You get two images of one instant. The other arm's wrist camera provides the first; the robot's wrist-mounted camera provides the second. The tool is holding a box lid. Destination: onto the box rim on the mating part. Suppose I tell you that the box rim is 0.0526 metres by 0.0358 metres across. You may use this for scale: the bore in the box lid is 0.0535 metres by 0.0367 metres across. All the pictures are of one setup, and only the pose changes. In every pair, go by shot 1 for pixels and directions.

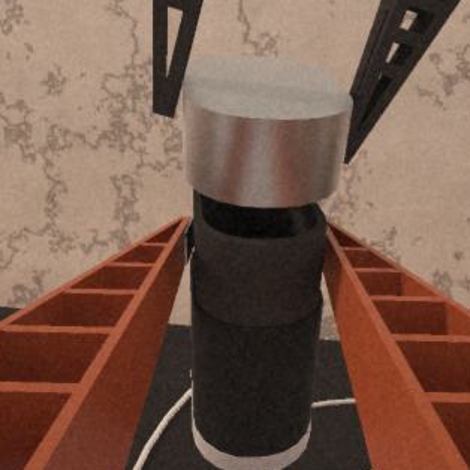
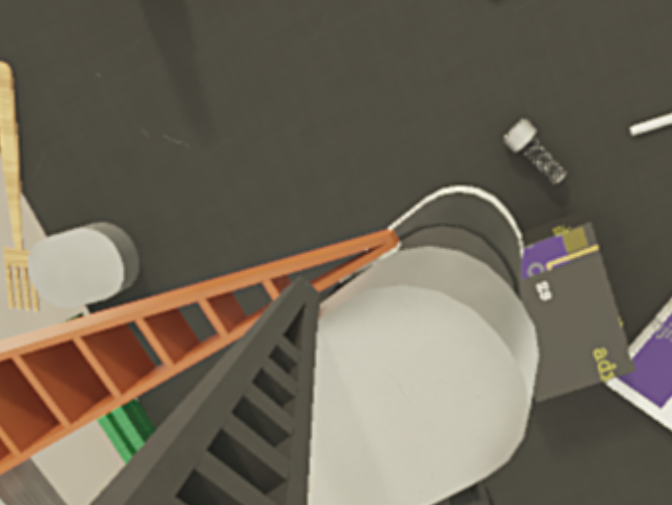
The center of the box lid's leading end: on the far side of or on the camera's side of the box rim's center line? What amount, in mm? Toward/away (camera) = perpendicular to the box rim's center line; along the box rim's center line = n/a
2.4 mm to the far side
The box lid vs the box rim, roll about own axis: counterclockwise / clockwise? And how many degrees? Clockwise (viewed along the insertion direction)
0°
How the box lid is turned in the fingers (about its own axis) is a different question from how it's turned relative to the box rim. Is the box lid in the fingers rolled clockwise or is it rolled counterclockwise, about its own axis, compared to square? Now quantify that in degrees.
2° counterclockwise
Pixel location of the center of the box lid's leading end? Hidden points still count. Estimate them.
[256, 156]
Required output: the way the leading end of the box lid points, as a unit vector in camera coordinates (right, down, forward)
[-0.06, 0.88, 0.48]

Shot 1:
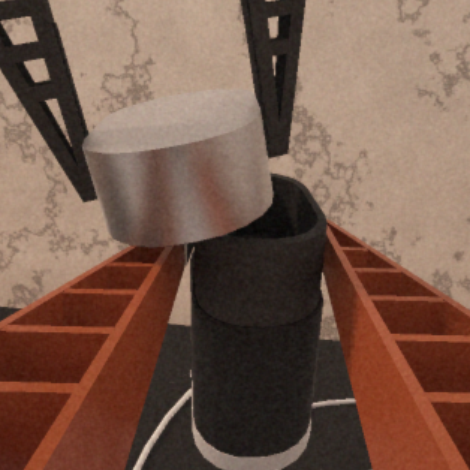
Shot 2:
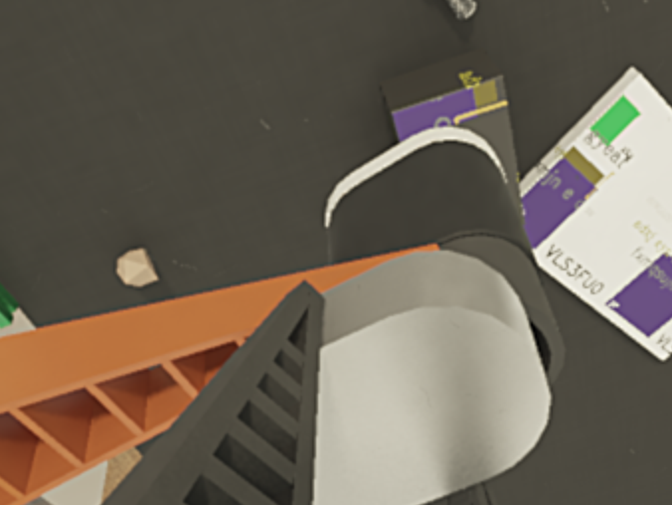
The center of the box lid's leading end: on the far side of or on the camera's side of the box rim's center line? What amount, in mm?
7.5 mm to the camera's side
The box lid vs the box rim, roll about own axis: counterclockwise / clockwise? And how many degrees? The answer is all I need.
4° clockwise
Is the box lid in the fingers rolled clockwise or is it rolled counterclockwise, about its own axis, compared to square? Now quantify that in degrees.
12° clockwise
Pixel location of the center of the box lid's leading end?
[193, 193]
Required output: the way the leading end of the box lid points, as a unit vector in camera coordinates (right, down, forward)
[0.15, 0.91, 0.38]

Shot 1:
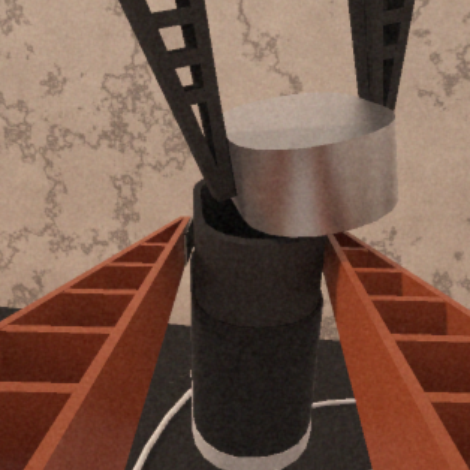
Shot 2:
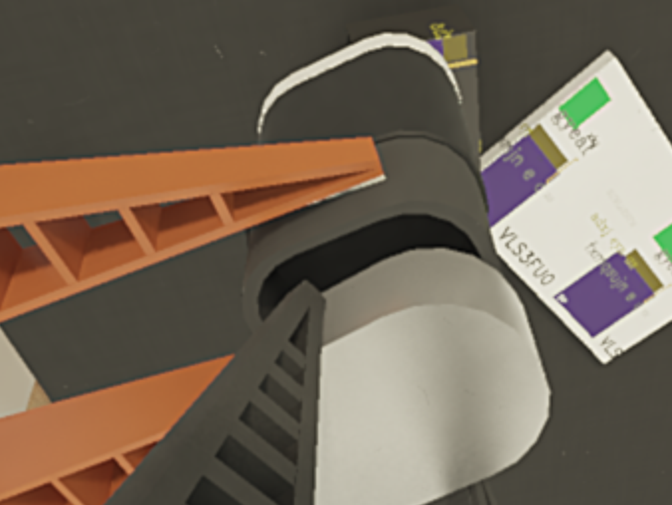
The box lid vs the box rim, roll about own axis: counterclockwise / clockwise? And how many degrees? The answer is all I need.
6° counterclockwise
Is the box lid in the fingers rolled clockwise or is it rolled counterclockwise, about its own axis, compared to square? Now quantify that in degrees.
10° clockwise
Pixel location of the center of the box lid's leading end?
[305, 189]
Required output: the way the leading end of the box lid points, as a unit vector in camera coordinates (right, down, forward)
[0.15, 0.91, 0.38]

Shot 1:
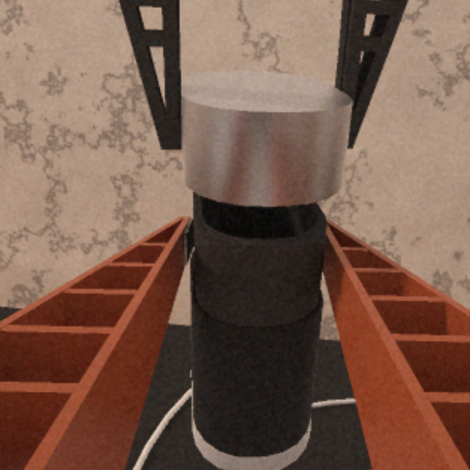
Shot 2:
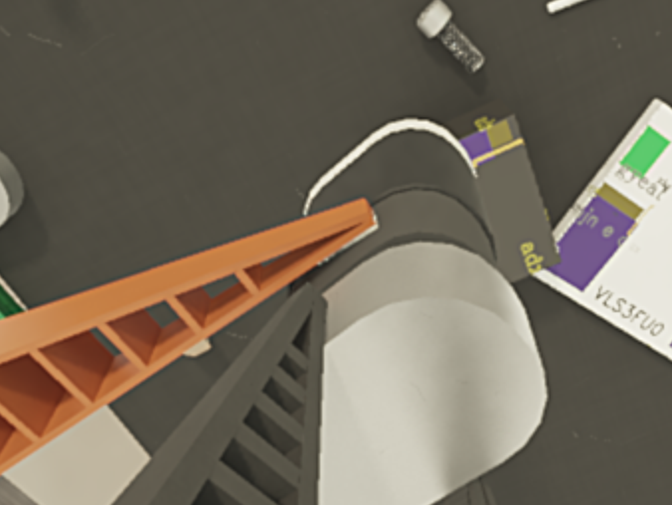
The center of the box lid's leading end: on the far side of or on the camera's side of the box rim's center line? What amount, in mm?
0.0 mm
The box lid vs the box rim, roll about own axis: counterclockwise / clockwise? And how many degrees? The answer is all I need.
0°
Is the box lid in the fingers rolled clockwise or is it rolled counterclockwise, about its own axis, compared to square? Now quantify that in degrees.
0°
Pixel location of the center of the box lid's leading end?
[257, 165]
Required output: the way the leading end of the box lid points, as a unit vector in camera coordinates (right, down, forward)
[-0.03, 0.93, 0.38]
